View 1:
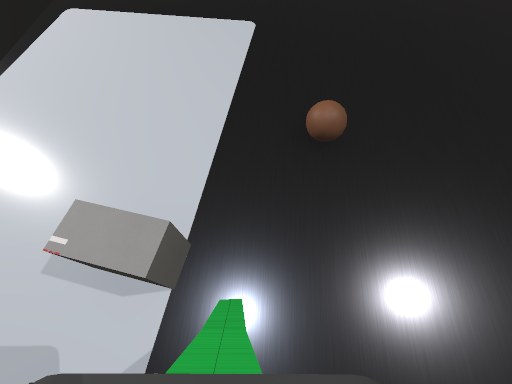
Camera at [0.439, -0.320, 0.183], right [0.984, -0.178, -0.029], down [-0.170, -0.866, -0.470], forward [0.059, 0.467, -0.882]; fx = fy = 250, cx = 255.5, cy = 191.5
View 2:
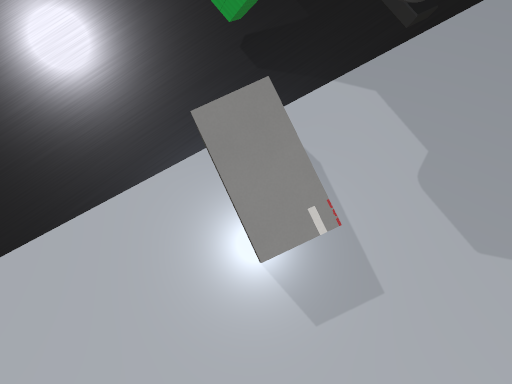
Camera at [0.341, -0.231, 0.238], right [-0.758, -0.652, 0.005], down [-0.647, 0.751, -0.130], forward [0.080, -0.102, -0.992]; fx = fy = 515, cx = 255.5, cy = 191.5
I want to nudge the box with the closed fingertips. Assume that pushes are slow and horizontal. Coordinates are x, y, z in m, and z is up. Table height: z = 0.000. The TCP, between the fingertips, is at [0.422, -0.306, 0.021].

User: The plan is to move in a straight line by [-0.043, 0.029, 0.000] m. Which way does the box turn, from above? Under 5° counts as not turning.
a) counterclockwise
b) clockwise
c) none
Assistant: c

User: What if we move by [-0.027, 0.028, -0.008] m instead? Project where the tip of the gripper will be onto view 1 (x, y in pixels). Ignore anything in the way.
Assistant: [186, 268]
